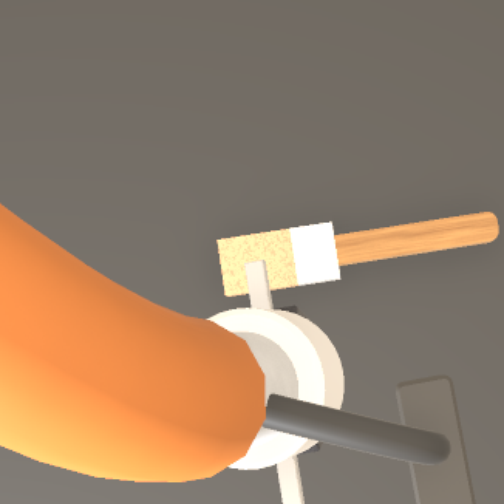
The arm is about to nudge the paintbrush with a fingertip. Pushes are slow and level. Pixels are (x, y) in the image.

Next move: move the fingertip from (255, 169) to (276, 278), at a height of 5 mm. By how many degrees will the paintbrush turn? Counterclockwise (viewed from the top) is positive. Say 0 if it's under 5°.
22
